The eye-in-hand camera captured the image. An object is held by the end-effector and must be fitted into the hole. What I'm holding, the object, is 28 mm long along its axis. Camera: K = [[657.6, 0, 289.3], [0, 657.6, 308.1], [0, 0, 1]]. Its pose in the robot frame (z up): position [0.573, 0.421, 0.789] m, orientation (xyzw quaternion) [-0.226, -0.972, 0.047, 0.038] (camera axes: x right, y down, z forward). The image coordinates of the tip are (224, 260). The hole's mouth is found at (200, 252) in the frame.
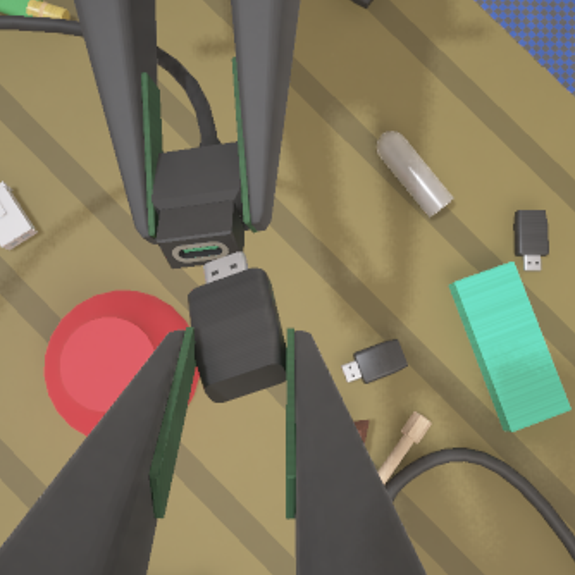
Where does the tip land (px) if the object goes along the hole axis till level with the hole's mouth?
(225, 248)
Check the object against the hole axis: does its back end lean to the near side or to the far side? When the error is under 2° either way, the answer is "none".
near side
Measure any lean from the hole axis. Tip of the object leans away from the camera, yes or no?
Yes
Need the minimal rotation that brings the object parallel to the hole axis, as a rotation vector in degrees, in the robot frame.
[-3, 7, -9]
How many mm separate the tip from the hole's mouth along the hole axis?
2.9 mm
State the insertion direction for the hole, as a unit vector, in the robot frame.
[-0.41, -0.78, -0.47]
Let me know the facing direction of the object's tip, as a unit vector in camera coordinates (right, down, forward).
[-0.19, -0.76, 0.62]
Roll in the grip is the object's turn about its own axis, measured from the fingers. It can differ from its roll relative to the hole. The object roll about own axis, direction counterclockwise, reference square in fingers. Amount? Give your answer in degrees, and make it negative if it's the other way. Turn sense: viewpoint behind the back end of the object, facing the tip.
17
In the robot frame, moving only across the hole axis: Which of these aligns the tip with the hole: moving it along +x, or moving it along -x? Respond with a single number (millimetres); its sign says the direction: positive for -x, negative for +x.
-4.5
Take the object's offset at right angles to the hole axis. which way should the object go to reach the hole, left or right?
left
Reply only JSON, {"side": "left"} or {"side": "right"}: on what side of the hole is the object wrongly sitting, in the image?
{"side": "right"}
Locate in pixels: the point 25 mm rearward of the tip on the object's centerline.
(244, 370)
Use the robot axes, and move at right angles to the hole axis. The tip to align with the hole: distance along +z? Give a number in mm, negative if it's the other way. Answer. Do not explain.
-1.1
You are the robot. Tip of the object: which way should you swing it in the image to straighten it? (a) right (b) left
a
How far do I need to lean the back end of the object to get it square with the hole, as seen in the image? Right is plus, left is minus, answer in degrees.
-10°
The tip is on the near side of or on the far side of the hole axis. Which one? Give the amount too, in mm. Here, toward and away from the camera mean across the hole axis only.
near side, 1.7 mm
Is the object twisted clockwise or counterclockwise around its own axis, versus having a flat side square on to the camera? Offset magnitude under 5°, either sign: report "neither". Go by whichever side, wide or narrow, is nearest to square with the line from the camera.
counterclockwise
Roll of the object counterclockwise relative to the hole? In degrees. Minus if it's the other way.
6
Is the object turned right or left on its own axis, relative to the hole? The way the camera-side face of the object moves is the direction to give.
left
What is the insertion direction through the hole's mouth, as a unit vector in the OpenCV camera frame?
[0.00, -0.82, 0.57]
